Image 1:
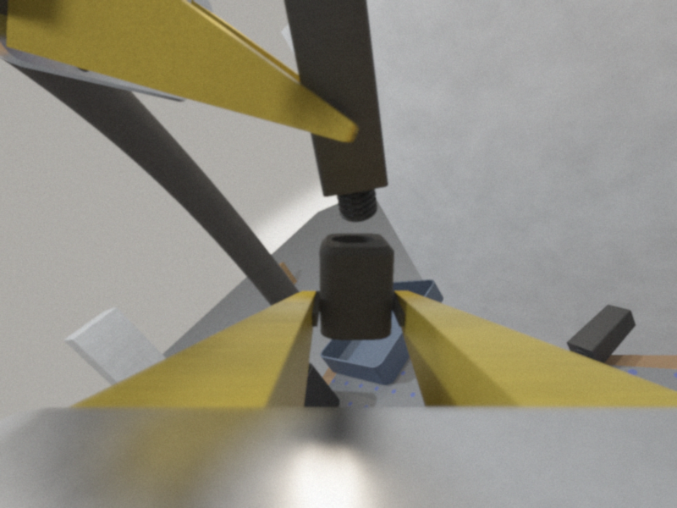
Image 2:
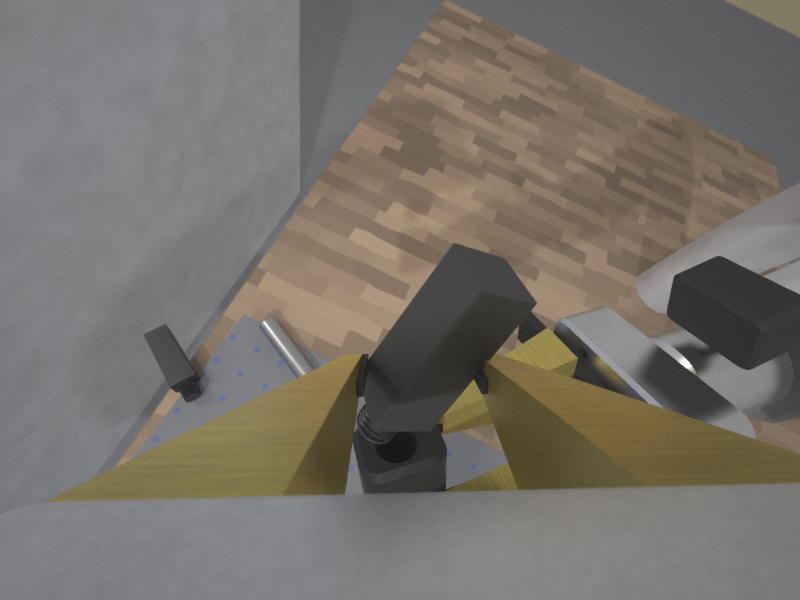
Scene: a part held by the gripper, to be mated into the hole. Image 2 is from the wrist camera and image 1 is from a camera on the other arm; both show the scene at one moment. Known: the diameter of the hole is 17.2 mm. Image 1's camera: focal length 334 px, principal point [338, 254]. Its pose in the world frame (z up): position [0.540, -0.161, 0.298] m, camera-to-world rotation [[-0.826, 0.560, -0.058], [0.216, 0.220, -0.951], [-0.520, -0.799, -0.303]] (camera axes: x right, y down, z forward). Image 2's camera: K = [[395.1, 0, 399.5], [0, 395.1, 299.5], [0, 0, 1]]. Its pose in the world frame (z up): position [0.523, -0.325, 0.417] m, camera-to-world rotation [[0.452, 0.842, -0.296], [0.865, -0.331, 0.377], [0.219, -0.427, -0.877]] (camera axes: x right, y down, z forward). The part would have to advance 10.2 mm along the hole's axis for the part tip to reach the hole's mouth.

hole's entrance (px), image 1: [352, 239]
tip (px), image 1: [358, 211]
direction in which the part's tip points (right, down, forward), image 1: [0.17, 0.73, 0.66]
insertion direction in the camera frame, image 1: [0.00, 0.97, 0.23]
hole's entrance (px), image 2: [396, 442]
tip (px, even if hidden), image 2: [375, 425]
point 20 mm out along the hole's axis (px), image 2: [393, 409]
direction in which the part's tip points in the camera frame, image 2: [-0.46, 0.71, 0.54]
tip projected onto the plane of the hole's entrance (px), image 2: [377, 442]
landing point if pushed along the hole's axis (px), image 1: [358, 236]

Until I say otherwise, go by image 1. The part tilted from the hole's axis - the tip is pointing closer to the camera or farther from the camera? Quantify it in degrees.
farther, 29 degrees

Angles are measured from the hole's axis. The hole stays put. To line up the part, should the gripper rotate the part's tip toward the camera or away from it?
Rotate the tip 29° toward the camera.

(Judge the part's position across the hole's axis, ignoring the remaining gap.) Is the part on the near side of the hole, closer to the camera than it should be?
No

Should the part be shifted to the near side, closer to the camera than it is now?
Yes

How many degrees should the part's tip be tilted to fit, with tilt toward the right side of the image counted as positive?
-8°

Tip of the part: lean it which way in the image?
Left
